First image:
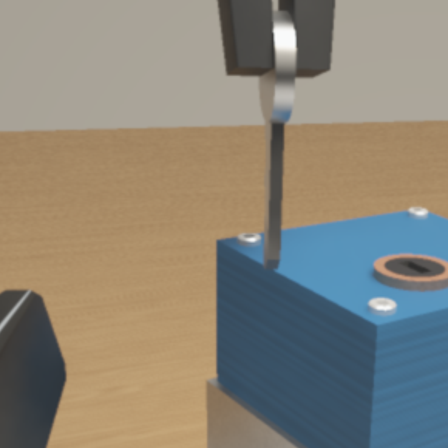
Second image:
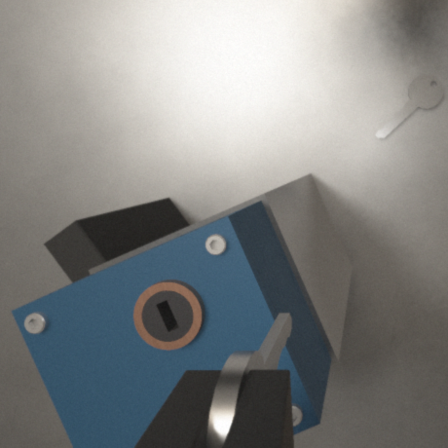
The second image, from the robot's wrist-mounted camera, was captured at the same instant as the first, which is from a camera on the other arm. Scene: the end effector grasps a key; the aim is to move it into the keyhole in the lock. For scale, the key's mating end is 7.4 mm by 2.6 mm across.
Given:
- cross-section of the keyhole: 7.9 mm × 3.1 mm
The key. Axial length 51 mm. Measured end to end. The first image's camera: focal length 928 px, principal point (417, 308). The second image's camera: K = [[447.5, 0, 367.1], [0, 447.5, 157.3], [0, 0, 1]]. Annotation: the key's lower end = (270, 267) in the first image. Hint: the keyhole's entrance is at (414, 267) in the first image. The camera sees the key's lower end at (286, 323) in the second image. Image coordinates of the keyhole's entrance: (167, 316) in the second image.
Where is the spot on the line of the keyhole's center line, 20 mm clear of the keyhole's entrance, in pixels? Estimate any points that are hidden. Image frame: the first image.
(421, 176)
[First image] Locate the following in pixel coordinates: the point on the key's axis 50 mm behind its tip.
(277, 16)
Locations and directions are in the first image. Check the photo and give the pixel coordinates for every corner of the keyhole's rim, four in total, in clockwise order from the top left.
(397, 263), (408, 260), (432, 271), (421, 273)
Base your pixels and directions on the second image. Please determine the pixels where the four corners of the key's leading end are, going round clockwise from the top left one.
(281, 318), (291, 318), (291, 327), (281, 327)
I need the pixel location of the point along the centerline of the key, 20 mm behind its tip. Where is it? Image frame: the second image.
(268, 360)
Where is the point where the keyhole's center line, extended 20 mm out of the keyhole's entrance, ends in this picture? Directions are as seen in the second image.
(125, 351)
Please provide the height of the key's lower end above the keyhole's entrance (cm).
0.0 cm
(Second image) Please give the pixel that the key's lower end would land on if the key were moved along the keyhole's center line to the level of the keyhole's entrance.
(286, 322)
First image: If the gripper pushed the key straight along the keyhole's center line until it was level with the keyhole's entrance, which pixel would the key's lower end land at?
(270, 268)
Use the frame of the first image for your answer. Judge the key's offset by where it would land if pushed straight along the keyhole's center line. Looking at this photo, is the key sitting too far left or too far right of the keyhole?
It's sitting too far left.
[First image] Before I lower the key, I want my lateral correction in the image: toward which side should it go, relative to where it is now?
The right.
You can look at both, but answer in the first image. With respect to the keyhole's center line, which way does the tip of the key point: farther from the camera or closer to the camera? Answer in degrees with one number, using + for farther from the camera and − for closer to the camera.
-1
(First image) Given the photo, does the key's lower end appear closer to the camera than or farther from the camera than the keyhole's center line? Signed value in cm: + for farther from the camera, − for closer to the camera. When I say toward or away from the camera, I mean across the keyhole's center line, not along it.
-0.6
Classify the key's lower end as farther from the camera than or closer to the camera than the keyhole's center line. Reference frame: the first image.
closer
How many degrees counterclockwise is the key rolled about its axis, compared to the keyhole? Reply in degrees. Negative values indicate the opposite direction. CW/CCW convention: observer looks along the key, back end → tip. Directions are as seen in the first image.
-23
